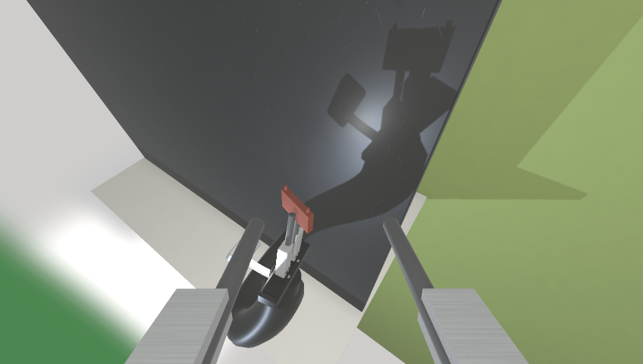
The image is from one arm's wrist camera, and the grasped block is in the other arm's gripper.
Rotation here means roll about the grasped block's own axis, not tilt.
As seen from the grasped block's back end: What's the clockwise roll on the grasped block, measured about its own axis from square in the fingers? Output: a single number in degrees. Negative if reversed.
-27
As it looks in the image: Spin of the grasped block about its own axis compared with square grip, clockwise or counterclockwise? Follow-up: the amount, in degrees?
Clockwise, 27 degrees
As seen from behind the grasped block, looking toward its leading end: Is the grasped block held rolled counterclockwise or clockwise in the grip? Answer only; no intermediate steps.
Counterclockwise
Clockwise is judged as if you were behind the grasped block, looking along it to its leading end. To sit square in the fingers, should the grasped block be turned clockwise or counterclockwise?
Clockwise
